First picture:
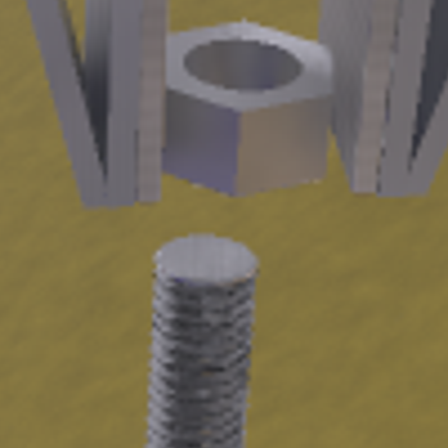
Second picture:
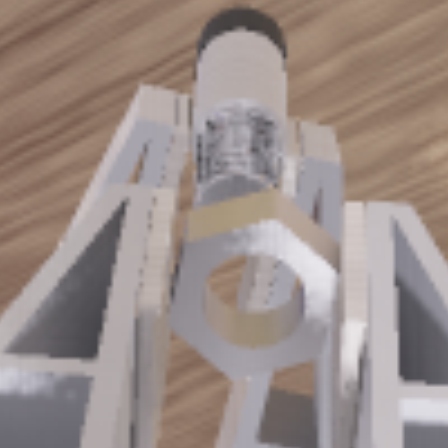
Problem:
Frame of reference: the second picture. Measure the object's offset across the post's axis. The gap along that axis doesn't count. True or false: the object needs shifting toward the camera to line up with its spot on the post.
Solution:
True
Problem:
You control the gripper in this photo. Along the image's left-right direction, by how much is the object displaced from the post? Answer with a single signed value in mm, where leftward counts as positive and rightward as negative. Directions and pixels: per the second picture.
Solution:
-1.5 mm
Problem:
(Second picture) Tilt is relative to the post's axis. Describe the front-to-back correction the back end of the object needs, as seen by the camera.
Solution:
Leaning toward the camera
